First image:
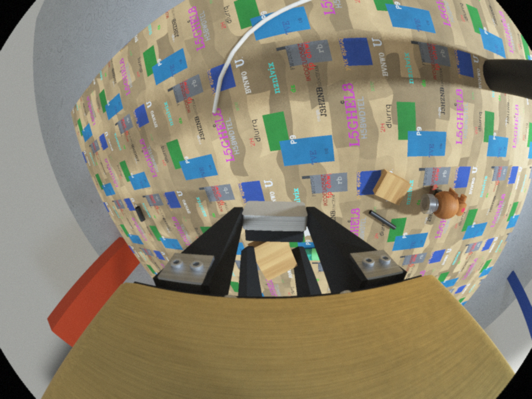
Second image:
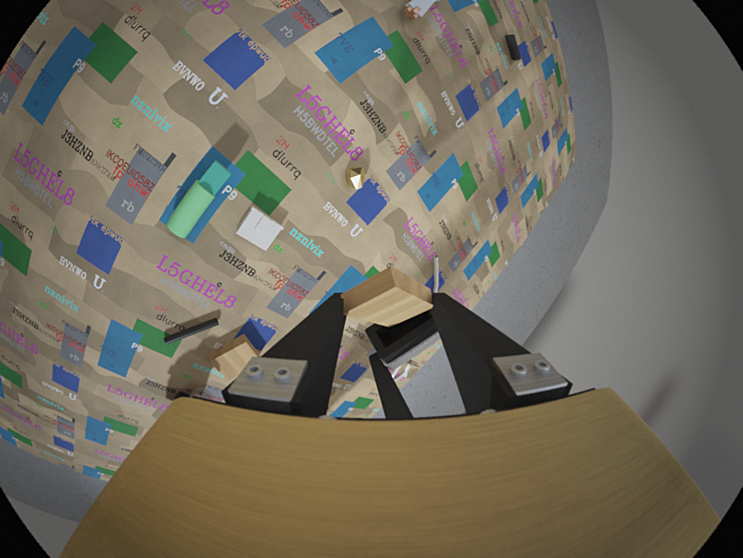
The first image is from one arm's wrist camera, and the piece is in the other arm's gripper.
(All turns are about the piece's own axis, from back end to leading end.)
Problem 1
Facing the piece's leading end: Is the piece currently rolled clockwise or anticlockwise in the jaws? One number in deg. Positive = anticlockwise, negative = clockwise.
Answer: -14

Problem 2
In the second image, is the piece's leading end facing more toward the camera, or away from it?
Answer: away

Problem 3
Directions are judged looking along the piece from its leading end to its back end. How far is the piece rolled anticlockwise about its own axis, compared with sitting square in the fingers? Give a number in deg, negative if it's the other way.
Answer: -14

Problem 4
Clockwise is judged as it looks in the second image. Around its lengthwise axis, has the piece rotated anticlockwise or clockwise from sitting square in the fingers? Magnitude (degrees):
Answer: 14 degrees anticlockwise
